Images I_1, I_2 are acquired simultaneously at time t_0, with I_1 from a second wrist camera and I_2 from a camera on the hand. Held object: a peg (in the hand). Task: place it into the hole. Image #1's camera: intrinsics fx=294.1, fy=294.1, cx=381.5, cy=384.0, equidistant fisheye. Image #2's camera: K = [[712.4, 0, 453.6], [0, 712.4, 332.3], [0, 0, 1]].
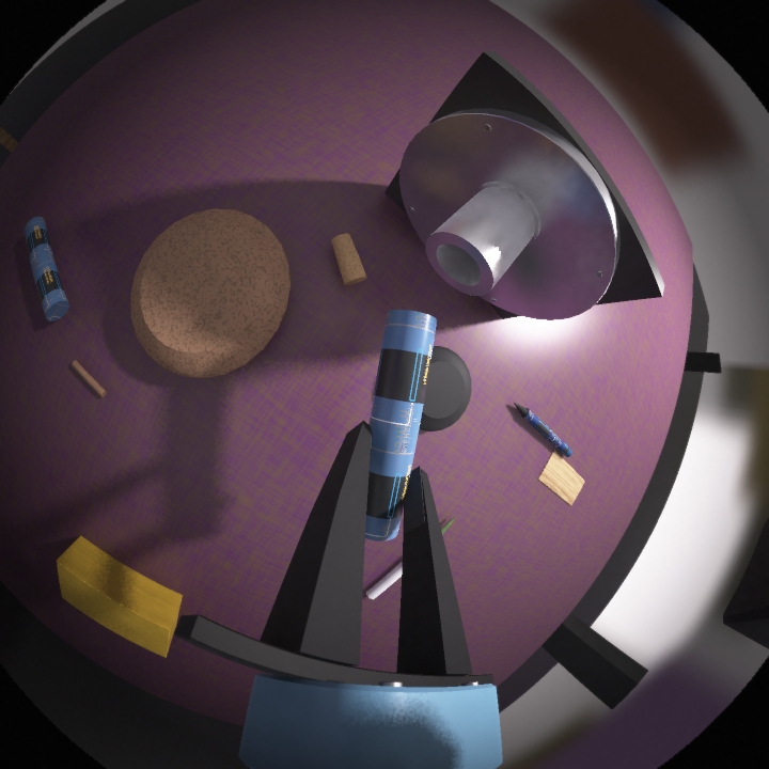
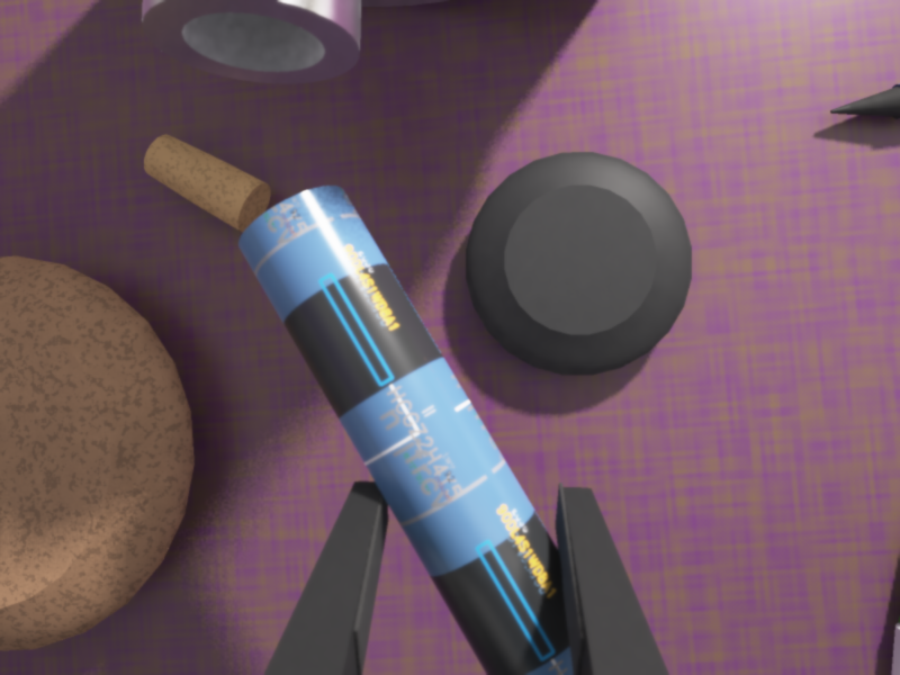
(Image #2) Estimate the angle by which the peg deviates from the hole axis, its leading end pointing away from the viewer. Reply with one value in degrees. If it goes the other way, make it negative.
13

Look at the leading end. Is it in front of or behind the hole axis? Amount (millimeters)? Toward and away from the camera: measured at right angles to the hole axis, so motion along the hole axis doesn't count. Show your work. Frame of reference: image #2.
Image #2: leading end at (292, 219), hole at (255, 44)
Image #1: leading end at (412, 316), hole at (458, 265)
Let g be the gap along the axis, d the offset away from image #2's camera, and s the offset to the right in image #2
s ≈ 8.3 mm
In image #2 it looks 33.2 mm out along the axis: 0.93 g + 0.38 d - 0.01 s = 33.2
In image #1 it looks 0.5 mm across the axis (right is positive): -0.5 d + 0.86 s = 0.5
Solving: g = 30.4 mm, d = 13.3 mm
=> Behind, 13.3 mm

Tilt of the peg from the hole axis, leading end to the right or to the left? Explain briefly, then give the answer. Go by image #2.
Leading end at (292, 219)
50 mm back along its center line: (413, 425)
If it were straight, that would be at (285, 458)
The difference has a component of 121.9 px to the right
At about 4.87 px/mm, that's 121.9 / 4.87 = 25.0 mm
Its rear end leans asin(25.0 / 50) = 30° that way, so its leading end points to the left
=> Left

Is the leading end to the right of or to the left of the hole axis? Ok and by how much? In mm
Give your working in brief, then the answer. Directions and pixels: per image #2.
Leading end at (292, 219), hole at (255, 44)
Gap along the axis ≈ 30.6 mm
Pushed straight in, it lands at (296, 75)
Its miss has a component of 42.7 px to the right
Scale that way ≈ 5.17 px/mm
Offset = 42.7 / 5.17 = 8.3 mm
=> Right, 8.3 mm

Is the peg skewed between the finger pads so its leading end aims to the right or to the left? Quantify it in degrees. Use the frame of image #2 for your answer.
Left, 32 degrees

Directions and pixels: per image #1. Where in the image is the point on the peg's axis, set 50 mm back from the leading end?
(395, 416)

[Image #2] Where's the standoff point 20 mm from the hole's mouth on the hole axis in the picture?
(252, 149)

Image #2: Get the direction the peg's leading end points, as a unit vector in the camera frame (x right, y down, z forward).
[-0.51, -0.85, 0.08]

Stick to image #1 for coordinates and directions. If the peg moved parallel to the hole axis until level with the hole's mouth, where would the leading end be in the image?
(447, 278)
